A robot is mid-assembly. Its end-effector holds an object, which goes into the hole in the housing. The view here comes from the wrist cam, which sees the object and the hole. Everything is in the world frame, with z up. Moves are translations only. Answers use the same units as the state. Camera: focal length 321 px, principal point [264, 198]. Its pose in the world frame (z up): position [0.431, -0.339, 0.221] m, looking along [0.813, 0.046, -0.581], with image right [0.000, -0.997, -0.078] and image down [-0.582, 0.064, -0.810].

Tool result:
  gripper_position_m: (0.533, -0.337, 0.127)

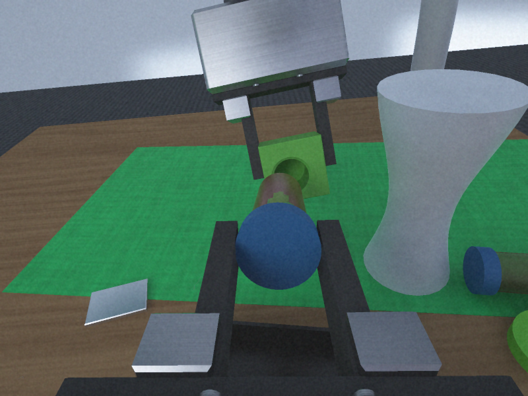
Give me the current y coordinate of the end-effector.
-0.337 m
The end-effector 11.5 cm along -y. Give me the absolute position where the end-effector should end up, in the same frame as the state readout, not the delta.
(0.533, -0.452, 0.127)
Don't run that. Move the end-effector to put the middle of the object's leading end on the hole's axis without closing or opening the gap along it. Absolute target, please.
(0.533, -0.347, 0.126)
